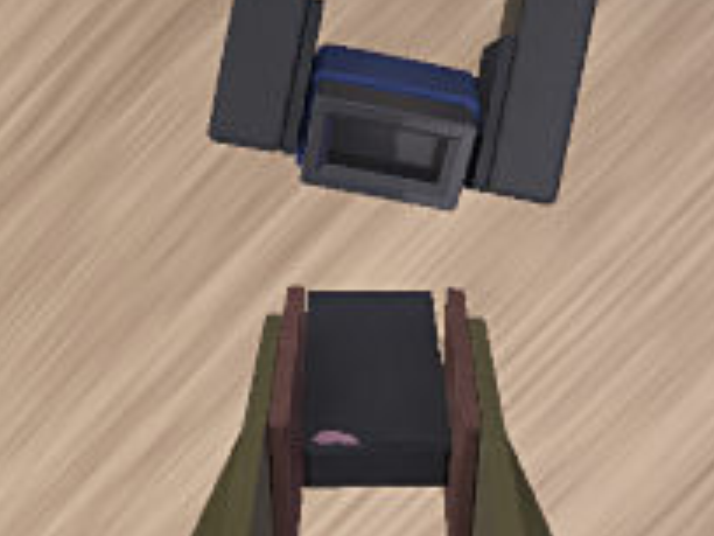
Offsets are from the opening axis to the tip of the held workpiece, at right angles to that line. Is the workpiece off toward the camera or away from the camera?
away from the camera
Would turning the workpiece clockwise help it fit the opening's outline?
Yes.
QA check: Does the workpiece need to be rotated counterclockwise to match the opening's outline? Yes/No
No
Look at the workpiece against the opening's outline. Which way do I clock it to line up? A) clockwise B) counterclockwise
A
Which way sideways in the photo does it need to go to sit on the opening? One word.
right
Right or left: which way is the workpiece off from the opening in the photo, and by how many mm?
Left, 2.1 mm
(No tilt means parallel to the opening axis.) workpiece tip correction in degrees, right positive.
2
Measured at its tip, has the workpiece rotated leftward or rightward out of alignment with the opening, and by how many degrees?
Leftward, 2°
